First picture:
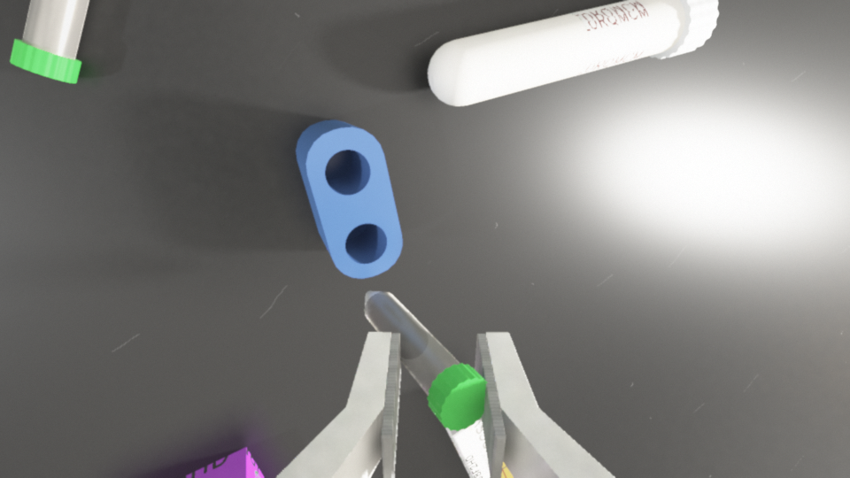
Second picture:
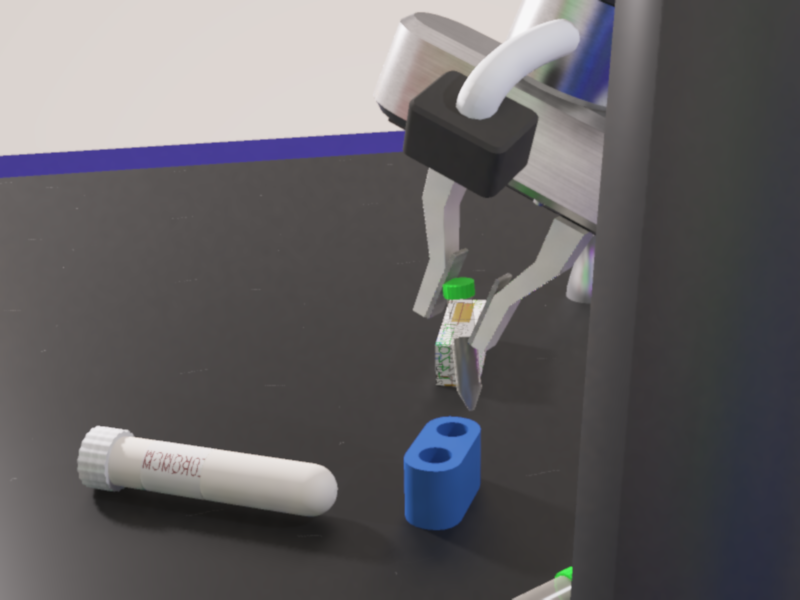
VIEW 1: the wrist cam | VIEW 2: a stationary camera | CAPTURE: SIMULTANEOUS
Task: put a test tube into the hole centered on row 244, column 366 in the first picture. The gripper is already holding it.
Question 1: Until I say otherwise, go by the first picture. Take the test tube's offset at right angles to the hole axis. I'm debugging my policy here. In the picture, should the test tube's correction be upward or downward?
Upward
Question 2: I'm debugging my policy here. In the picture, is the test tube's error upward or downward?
Downward
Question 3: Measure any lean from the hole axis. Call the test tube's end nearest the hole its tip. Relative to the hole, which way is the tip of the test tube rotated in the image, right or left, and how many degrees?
Left, 7 degrees
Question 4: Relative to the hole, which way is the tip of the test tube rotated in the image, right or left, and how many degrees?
Left, 7 degrees
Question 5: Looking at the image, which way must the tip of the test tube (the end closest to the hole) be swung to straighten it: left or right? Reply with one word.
right
